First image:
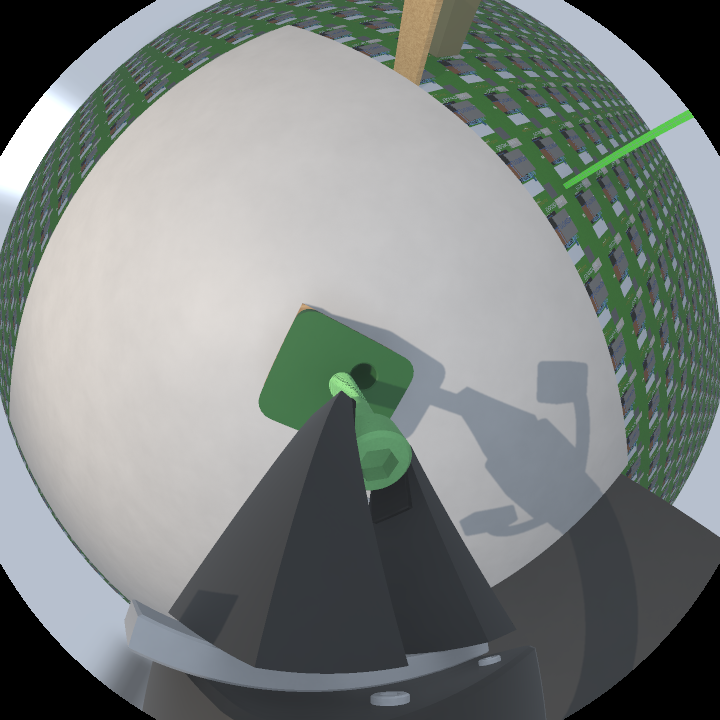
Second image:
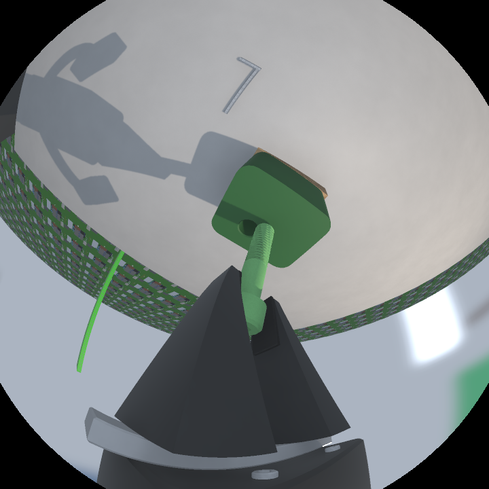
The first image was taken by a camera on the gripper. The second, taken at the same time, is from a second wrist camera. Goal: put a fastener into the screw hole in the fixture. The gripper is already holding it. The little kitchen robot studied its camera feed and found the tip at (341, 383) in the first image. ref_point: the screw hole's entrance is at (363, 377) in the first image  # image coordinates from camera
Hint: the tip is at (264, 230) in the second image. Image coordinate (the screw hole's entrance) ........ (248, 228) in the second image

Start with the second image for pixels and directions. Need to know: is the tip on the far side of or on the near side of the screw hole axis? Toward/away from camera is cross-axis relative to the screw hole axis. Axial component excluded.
Near side

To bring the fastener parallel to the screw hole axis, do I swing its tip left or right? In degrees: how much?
Right, 1°
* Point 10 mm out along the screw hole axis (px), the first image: (367, 381)
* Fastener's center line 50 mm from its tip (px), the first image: (357, 419)
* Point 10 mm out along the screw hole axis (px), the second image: (245, 235)
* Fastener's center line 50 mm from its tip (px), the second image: (252, 276)
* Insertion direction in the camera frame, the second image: [0.26, -0.64, 0.73]
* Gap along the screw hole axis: 2.6 mm
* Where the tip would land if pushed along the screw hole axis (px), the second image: (265, 228)
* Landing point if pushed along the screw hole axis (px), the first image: (340, 382)

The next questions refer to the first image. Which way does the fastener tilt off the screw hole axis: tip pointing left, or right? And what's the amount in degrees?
Right, 1°

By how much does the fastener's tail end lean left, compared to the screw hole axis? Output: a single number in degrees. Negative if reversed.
+1

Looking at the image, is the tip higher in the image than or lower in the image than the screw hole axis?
Lower

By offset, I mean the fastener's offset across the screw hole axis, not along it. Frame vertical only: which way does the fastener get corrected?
Toward the top
